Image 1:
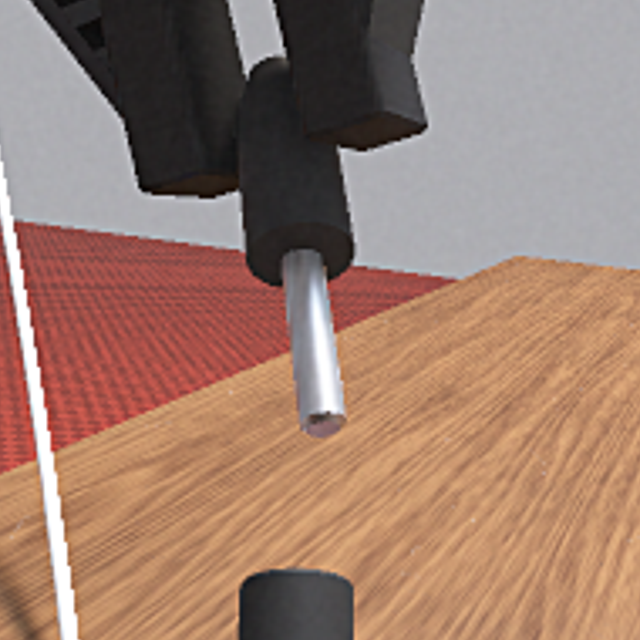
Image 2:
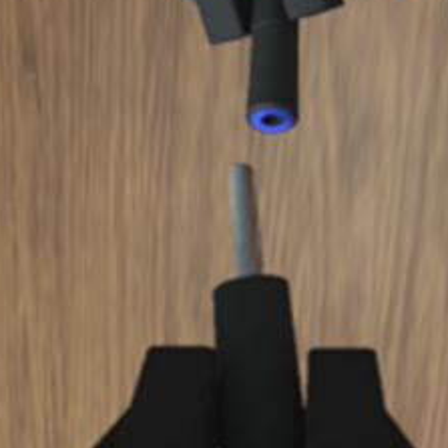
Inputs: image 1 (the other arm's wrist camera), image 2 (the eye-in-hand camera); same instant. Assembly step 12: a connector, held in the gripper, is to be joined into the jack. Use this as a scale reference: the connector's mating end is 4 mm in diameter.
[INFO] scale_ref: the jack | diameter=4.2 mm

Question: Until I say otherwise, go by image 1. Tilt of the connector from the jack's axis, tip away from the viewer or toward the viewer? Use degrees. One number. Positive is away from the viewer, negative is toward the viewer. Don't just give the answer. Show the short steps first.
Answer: Tip at (323, 429)
30 mm back along its center line: (288, 161)
If it were straight, that would be at (325, 147)
The difference has a component of 13.0 px away from the viewer
At about 6.43 px/mm, that's 13.0 / 6.43 = 2.0 mm
Its back end leans asin(2.0 / 30) = 4° that way, so its tip points toward the viewer
So: -4
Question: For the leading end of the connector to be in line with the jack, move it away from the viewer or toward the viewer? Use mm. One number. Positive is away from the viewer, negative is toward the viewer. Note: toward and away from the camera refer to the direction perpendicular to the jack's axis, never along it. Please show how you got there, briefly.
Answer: Image 1: tip at (323, 429), jack at (296, 582)
Image 2: tip at (241, 167), jack at (272, 120)
Let g be the gap along the axis, d the offset away from image 1's camera, and s the offset to the right in image 1
s ≈ 2.0 mm
In image 1 it looks 12.2 mm out along the axis: 0.97 g - 0.25 d = 12.2
In image 2 it looks 7.4 mm out along the axis: 0.84 g + 0.47 d + 0.27 s = 7.4
Solving: g = 11.2 mm, d = -5.4 mm
So: 5.4
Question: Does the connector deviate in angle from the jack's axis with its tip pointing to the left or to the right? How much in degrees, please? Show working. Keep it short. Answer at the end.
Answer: Tip at (323, 429)
30 mm back along its center line: (288, 161)
If it were straight, that would be at (325, 147)
The difference has a component of 37.0 px to the left
At about 10.07 px/mm, that's 37.0 / 10.07 = 3.7 mm
Its back end leans asin(3.7 / 30) = 7° that way, so its tip points to the right
So: 7 degrees right
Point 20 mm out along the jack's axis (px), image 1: (301, 363)
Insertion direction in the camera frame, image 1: [0.00, 0.86, -0.51]
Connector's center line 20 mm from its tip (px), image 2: (252, 304)
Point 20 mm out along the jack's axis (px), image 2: (267, 234)
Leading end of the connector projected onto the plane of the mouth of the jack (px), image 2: (245, 107)
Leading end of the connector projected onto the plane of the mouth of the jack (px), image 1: (322, 564)
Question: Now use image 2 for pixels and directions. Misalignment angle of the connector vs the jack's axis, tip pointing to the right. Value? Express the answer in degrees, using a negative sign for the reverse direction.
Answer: -8
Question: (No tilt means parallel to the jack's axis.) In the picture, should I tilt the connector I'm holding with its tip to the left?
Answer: No
